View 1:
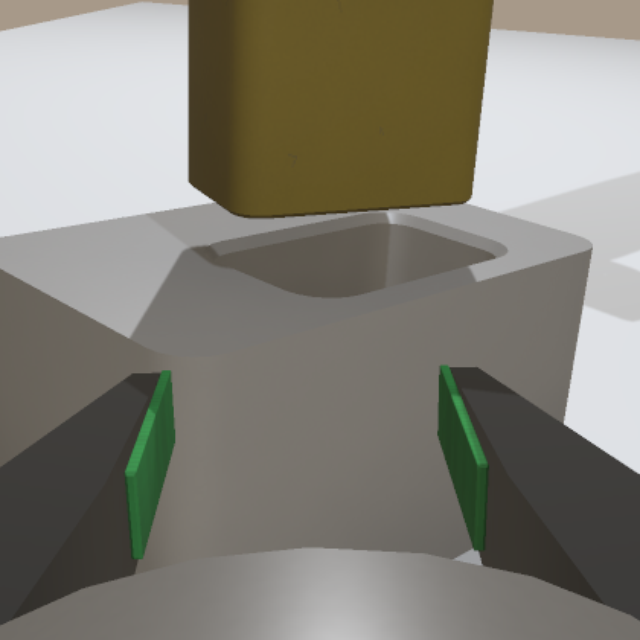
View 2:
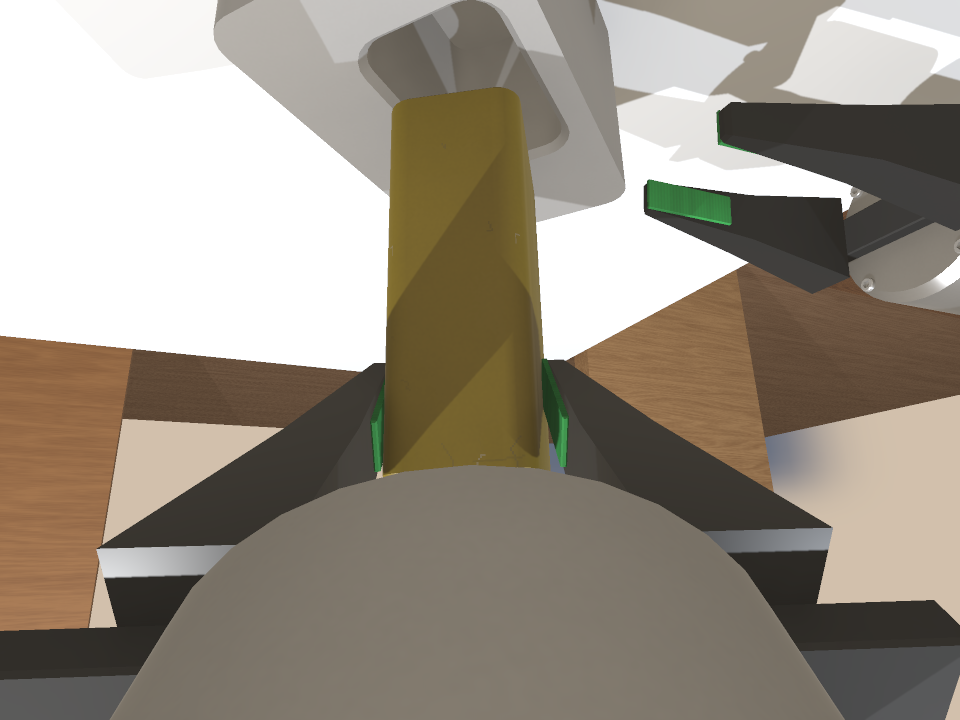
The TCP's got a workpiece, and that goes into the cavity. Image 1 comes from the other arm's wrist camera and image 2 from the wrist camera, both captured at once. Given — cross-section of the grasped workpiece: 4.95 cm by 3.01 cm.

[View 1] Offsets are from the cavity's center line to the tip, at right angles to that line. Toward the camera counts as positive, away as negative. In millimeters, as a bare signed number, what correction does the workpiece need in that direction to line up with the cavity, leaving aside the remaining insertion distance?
-1.4

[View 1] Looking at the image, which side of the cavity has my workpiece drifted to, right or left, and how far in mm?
Left, 6.7 mm
